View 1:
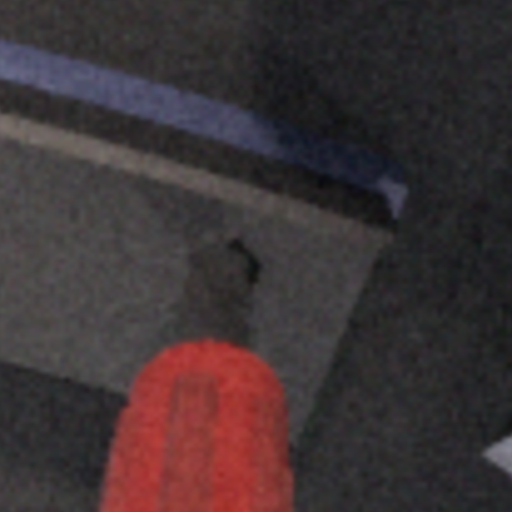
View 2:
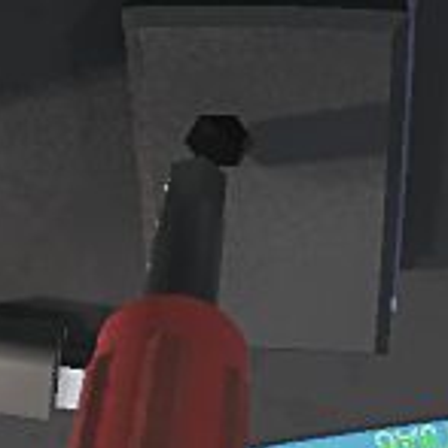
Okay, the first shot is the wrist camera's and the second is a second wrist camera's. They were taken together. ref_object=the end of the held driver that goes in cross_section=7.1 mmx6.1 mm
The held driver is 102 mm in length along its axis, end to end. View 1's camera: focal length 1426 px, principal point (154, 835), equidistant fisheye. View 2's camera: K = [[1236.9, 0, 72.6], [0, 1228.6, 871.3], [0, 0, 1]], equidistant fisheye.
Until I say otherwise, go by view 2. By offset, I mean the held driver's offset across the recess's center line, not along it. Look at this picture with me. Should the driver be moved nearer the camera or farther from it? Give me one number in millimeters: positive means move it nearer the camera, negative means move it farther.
+2.0 mm

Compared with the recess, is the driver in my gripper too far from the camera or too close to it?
It's too far from the camera.

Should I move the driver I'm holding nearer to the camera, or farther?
I should move it nearer.

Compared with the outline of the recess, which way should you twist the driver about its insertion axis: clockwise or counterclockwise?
Twist it clockwise.

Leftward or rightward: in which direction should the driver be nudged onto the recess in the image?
Rightward

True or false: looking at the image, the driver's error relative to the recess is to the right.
False
